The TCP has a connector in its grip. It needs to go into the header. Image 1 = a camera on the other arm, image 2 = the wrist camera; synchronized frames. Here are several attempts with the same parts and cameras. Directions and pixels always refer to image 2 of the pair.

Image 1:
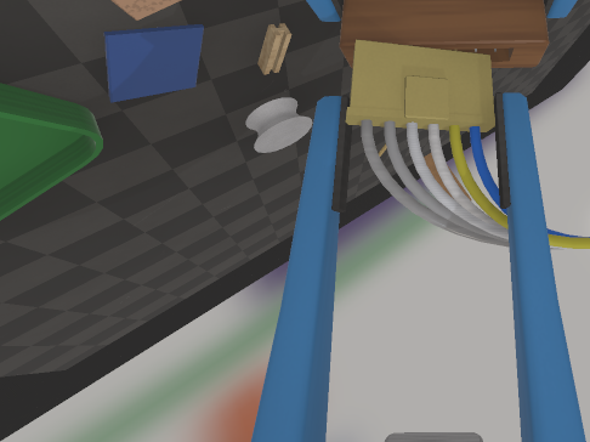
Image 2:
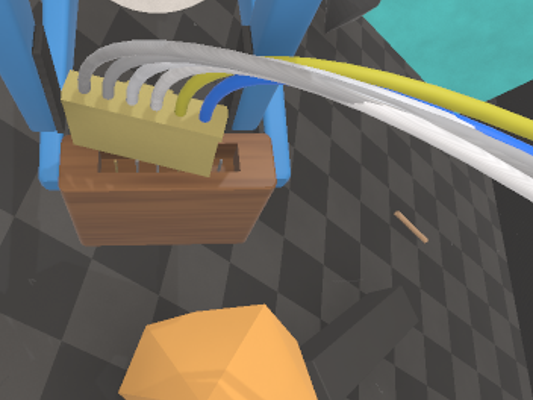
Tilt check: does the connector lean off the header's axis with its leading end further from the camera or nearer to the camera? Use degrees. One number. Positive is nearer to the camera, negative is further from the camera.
0
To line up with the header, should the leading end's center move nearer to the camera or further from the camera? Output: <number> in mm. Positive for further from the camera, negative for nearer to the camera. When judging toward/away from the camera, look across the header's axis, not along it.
-2.6
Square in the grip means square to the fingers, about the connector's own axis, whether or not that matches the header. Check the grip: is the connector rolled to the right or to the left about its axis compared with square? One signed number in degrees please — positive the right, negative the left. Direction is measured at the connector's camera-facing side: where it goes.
-16
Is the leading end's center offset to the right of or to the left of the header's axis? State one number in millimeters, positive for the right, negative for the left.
-6.9
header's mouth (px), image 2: (169, 157)
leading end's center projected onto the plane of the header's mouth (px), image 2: (144, 149)

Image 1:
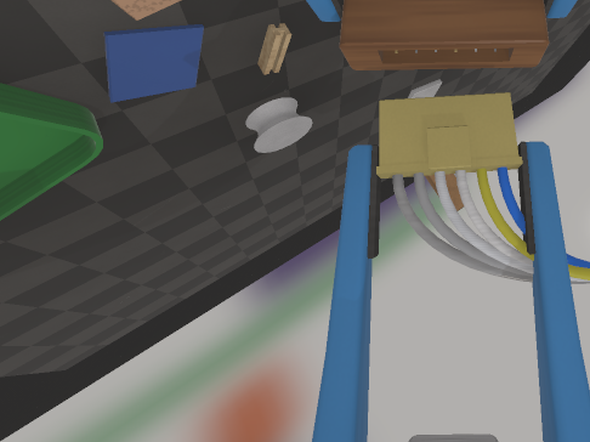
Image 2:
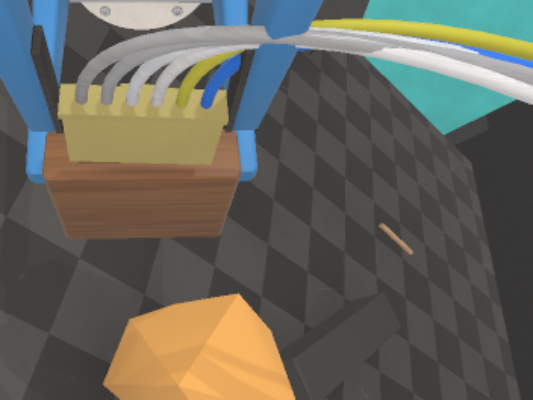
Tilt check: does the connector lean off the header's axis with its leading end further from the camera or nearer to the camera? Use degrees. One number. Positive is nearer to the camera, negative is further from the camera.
0
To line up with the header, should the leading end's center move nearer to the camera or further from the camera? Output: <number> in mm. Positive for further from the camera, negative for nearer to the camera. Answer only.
+7.5
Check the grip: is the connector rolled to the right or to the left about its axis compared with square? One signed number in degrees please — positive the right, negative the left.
-1
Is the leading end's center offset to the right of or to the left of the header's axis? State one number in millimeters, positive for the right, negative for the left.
-0.6
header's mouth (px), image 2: (143, 150)
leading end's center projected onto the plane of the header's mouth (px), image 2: (141, 171)
